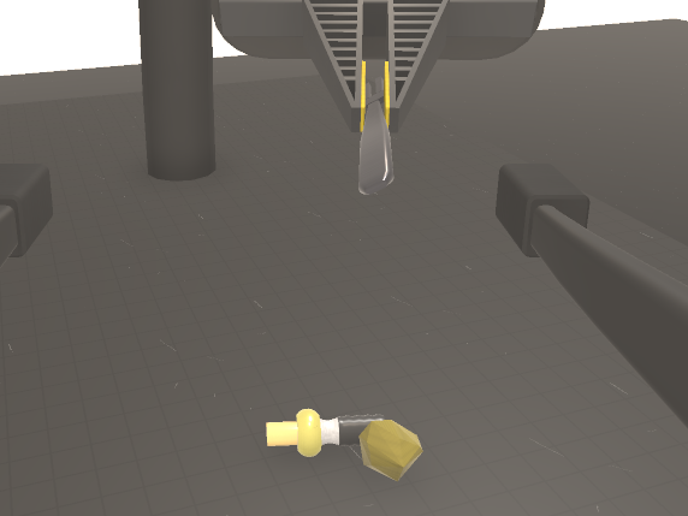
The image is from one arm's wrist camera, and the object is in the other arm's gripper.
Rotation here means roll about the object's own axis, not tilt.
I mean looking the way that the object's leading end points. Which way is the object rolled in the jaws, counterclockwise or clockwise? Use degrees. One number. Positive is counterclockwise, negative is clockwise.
-29
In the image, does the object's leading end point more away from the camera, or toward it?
toward
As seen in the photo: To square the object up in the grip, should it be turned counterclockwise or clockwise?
clockwise
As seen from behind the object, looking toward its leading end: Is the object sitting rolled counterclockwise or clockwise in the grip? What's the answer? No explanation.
clockwise
